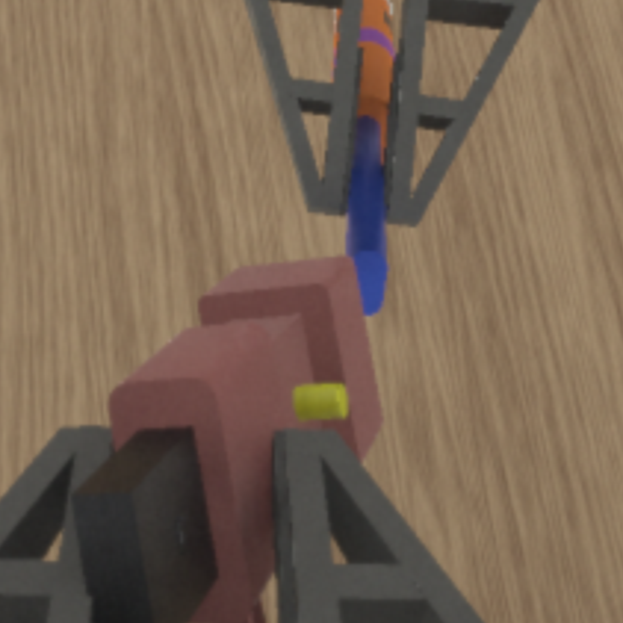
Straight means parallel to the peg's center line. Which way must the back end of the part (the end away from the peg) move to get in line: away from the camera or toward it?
Away from the camera
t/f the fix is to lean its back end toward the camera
false
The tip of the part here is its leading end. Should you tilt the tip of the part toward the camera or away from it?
toward
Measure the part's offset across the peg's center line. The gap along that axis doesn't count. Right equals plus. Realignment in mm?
6.0 mm
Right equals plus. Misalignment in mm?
-6.0 mm
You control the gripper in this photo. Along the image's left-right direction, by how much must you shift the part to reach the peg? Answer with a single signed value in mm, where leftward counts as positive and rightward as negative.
-6.0 mm
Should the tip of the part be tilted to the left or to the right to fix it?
The tip should be tilted to the left.
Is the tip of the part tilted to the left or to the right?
The tip is tilted to the right.
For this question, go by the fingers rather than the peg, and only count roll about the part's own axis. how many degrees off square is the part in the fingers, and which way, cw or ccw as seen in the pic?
12° ccw
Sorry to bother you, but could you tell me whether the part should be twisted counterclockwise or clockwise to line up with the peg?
Clockwise
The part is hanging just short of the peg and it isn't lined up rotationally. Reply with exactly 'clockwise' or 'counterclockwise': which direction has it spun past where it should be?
counterclockwise
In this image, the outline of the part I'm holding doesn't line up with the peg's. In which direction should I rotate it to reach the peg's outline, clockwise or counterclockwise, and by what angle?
Clockwise, 20°.
